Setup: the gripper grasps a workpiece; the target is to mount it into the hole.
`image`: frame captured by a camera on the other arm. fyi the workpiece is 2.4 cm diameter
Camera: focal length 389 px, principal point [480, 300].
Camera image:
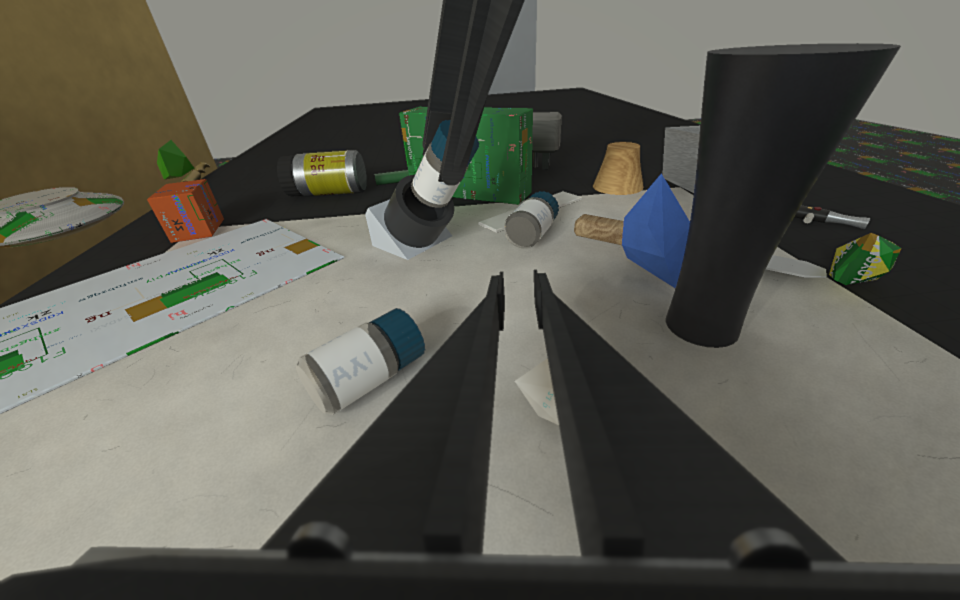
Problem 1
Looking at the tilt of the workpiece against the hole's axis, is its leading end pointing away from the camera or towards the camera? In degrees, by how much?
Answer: 8 deg towards
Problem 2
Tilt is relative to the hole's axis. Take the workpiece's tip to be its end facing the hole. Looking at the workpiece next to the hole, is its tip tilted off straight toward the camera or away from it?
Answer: Its tip is tilted off toward the camera.
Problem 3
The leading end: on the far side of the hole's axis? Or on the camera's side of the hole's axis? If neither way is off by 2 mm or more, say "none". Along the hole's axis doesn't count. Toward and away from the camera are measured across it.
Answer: none
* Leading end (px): [429, 194]
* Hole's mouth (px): [426, 200]
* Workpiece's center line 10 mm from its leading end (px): [435, 182]
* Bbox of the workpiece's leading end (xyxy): [413, 182, 444, 207]
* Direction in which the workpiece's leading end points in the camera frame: [-0.46, 0.53, 0.71]
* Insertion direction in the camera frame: [-0.47, 0.40, 0.79]
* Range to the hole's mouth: 24.6 cm
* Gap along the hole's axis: 5.4 mm
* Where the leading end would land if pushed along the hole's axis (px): [426, 200]
